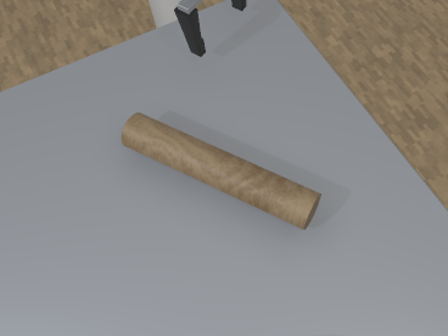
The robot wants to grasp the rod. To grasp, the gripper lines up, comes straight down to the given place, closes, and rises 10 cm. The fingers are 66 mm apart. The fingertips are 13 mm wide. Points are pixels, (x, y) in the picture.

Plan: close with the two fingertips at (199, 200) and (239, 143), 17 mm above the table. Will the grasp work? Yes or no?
Yes
